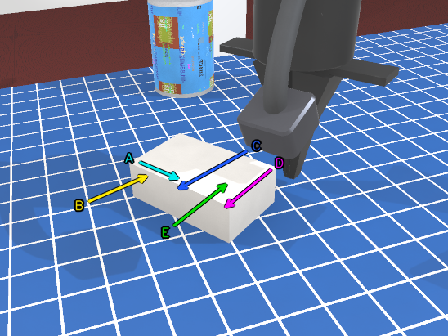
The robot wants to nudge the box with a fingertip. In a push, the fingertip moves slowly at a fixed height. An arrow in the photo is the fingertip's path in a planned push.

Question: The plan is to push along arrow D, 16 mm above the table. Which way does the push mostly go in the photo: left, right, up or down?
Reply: left

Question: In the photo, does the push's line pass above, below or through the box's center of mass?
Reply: Below it

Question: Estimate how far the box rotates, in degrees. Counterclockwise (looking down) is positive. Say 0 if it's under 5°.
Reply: -40
